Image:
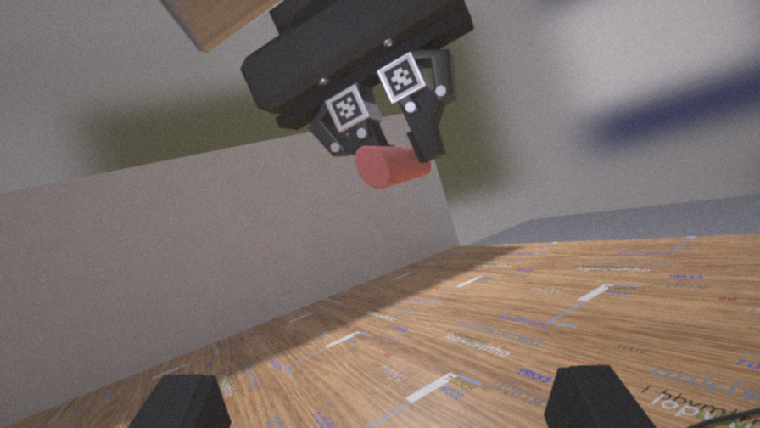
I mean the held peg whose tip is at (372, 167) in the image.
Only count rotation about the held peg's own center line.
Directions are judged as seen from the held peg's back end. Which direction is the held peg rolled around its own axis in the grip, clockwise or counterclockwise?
Clockwise
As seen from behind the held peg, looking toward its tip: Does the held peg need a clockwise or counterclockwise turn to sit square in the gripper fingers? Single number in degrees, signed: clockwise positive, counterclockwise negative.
-9
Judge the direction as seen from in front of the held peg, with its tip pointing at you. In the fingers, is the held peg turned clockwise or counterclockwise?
Counterclockwise
